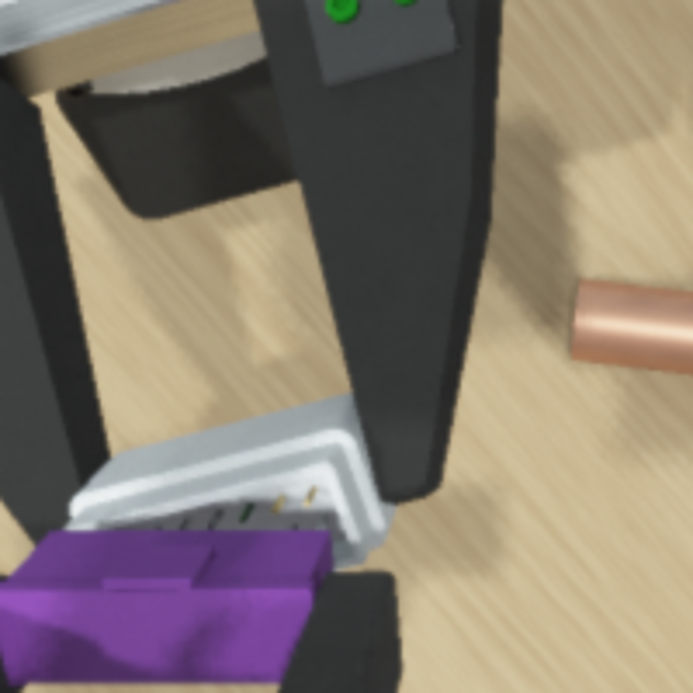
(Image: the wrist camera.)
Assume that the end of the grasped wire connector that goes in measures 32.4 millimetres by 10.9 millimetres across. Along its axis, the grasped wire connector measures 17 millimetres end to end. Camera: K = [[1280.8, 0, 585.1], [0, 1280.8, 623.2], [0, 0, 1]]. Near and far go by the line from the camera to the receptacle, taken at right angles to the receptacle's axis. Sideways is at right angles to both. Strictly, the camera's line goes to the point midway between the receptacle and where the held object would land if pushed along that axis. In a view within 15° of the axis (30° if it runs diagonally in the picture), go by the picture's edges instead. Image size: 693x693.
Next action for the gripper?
Turn the grasped wire connector 14° counterclockwise, as seen from its rear end. Then push it straight in.
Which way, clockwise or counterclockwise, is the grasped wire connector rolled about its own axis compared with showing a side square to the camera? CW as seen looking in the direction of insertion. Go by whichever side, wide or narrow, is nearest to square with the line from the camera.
Counterclockwise
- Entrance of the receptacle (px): (213, 548)
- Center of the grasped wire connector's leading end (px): (198, 571)
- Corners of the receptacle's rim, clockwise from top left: (70, 538), (324, 474), (355, 557), (109, 618)
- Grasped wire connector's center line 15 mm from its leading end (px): (161, 631)
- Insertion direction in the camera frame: [0.00, -0.46, 0.89]
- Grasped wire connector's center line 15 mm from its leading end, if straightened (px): (161, 631)
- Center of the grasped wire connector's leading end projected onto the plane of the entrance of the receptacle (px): (212, 548)
